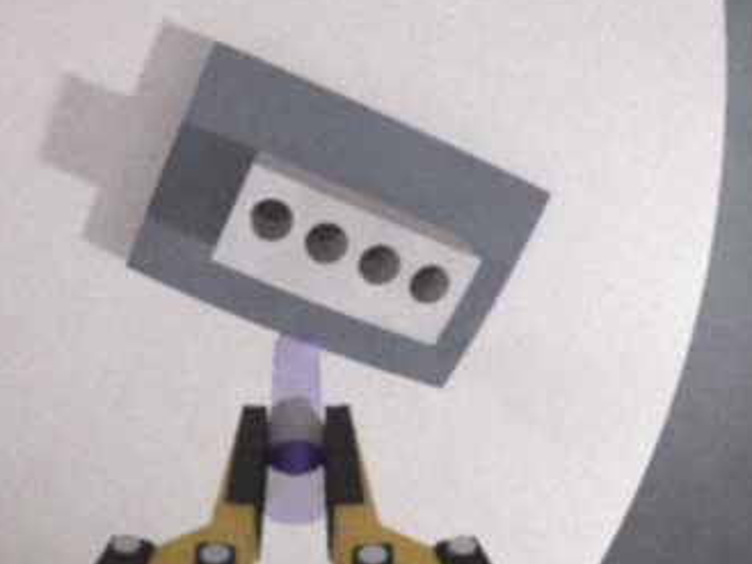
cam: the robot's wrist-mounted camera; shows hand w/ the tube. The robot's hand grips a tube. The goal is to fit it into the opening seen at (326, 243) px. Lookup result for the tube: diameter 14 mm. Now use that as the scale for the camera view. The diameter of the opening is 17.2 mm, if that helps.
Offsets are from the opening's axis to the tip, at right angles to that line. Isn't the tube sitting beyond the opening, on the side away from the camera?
Yes
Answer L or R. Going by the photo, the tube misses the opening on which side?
L
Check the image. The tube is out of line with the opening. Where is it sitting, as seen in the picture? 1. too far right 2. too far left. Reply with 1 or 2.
2
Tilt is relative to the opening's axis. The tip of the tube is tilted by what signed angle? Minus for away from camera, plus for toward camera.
+6°
